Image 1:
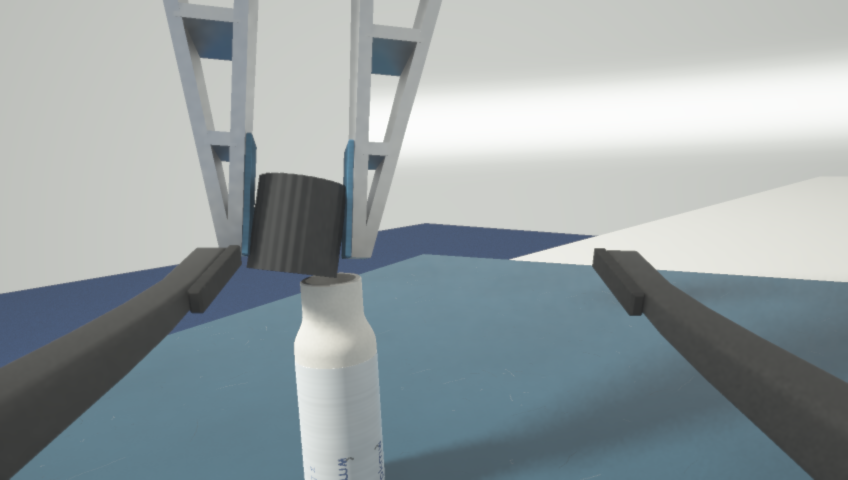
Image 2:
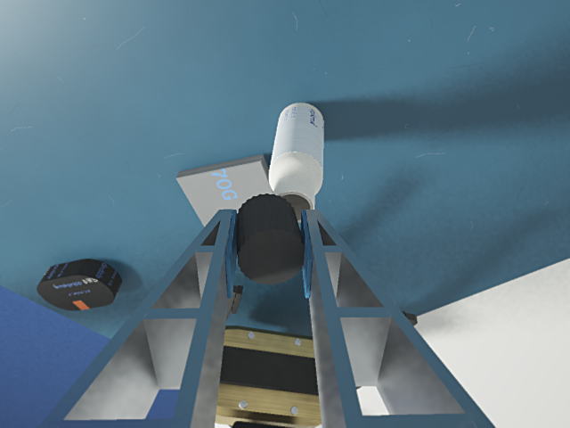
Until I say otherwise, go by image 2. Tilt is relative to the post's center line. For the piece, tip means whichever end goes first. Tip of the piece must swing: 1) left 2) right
2
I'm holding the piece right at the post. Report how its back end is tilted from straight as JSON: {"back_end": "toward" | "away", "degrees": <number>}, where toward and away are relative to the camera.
{"back_end": "toward", "degrees": 12}
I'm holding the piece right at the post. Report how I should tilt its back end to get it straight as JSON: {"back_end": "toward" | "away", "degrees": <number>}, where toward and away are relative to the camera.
{"back_end": "away", "degrees": 12}
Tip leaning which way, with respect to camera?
Away from the camera.
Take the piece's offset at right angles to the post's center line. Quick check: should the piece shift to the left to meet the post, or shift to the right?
It should shift to the right.
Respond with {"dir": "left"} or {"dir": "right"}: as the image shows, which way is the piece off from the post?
{"dir": "left"}
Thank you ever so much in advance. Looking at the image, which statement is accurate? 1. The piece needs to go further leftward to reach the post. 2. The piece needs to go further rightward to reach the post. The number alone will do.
2
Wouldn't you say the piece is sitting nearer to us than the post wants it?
No
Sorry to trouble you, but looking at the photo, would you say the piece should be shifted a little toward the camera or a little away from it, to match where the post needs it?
toward
